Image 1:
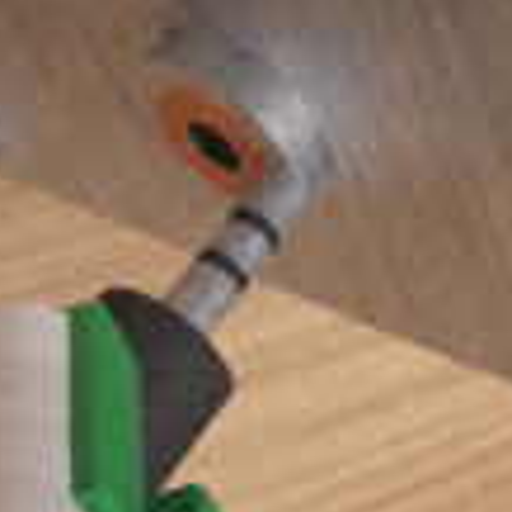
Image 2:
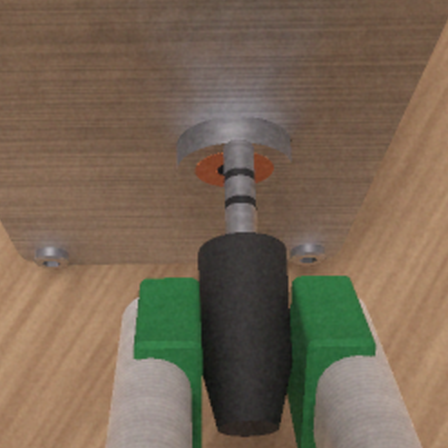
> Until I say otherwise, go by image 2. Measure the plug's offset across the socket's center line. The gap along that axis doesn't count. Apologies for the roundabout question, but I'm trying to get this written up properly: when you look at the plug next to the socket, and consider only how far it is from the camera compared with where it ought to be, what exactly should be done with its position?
Move it farther from the camera
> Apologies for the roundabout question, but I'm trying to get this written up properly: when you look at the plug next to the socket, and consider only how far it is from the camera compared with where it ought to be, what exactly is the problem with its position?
It's too close to the camera
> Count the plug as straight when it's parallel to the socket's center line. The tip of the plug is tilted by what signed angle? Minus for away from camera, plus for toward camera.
-5.9°
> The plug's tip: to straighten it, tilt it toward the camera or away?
Toward, by 5.9°.
